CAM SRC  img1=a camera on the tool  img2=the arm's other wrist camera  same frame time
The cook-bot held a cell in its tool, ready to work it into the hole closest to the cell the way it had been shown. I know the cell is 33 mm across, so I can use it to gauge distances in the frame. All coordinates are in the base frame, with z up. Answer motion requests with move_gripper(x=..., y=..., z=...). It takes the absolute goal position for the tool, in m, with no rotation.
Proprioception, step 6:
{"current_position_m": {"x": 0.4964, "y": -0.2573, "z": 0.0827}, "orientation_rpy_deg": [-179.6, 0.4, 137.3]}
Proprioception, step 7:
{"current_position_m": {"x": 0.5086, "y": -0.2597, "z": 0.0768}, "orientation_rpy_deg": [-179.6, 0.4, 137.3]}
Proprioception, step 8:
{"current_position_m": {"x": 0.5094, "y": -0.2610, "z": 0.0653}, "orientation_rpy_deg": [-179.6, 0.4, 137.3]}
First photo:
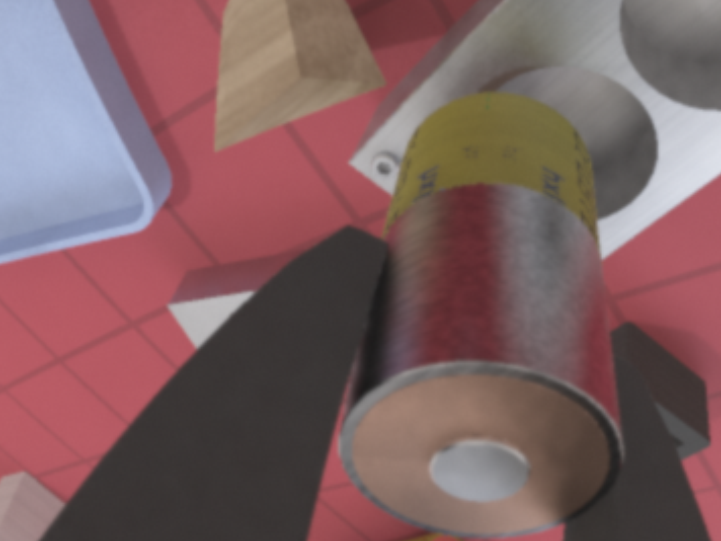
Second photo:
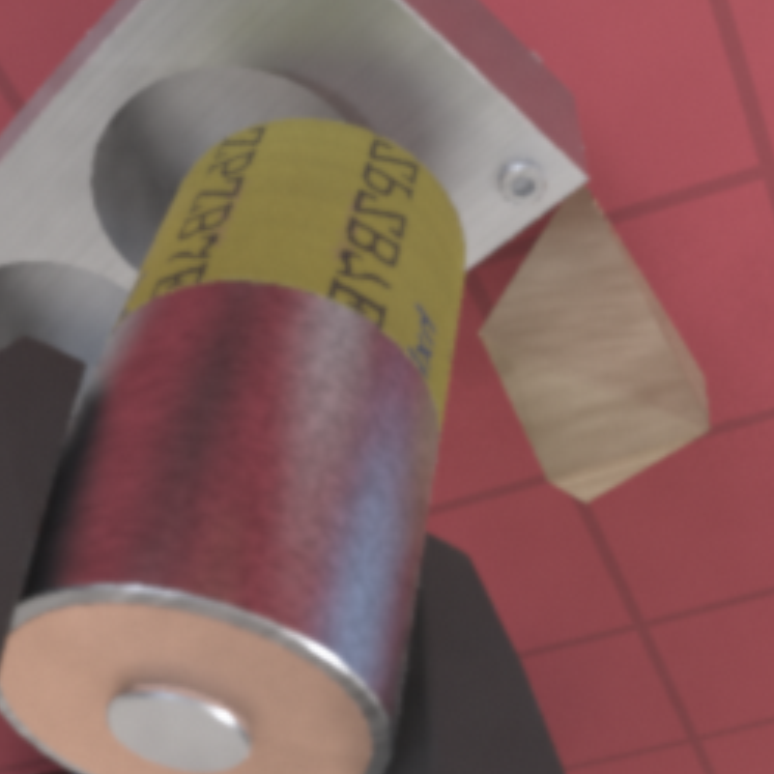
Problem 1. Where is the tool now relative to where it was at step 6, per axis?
{"x": 0.0130, "y": -0.0037, "z": -0.0174}
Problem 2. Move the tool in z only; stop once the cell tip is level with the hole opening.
move_gripper(x=0.5094, y=-0.2610, z=0.0558)
